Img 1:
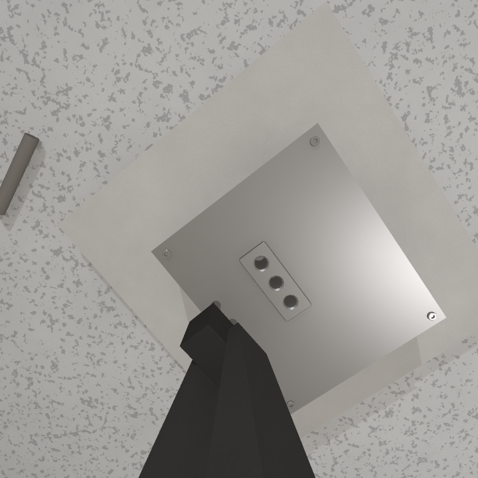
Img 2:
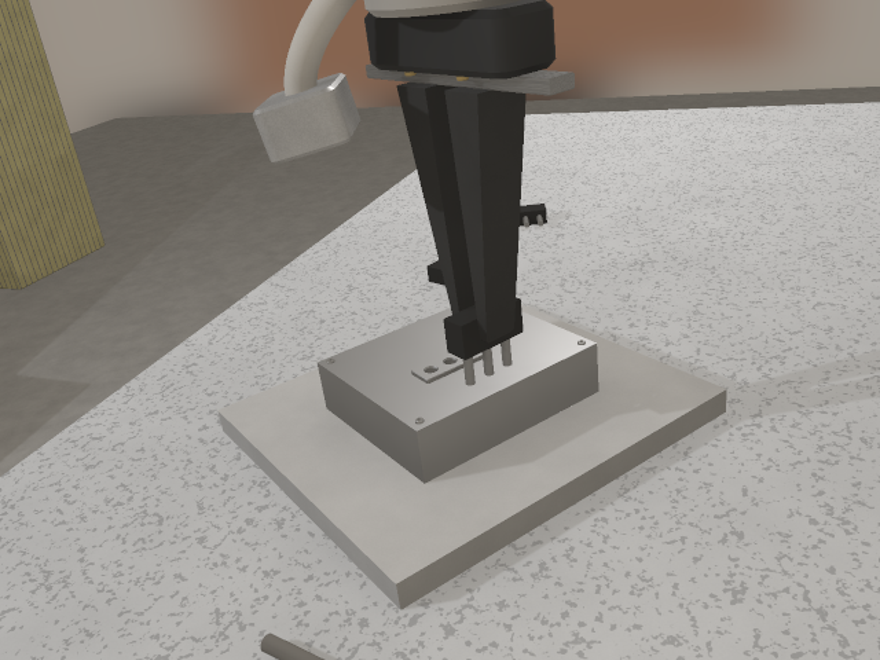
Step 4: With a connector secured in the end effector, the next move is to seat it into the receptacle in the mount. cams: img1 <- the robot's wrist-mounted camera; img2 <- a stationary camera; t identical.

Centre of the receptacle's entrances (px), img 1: (276, 283)
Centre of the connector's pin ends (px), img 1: (232, 323)
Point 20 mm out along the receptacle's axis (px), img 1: (282, 300)
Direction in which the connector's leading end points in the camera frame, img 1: [0.01, -0.18, 0.98]
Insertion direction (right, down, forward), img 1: [0.01, -0.18, 0.98]
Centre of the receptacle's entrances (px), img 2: (450, 360)
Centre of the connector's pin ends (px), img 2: (489, 373)
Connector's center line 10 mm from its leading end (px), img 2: (487, 355)
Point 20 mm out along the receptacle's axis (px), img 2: (445, 325)
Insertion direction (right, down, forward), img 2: [0.12, 0.89, 0.44]
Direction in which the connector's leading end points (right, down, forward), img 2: [0.12, 0.89, 0.44]
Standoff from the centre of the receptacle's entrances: 2.1 mm
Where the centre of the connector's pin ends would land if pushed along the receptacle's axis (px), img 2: (489, 377)
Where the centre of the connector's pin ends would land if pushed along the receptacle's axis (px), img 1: (232, 321)
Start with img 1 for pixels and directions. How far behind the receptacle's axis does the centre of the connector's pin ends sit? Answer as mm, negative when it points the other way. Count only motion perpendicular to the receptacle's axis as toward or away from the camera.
17.1
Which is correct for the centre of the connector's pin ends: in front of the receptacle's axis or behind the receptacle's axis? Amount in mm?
17.1 mm behind
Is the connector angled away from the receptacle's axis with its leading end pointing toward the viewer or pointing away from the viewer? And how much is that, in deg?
0°
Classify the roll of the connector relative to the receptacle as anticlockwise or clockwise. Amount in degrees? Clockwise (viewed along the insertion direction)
3° anticlockwise
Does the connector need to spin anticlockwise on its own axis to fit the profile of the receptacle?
No
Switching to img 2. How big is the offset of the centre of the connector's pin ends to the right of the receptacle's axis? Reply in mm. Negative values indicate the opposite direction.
18.6
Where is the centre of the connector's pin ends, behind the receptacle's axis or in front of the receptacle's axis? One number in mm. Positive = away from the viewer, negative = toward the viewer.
-21.7
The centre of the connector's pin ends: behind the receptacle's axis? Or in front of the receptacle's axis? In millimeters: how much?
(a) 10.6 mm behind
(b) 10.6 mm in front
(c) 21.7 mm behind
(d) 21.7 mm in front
d
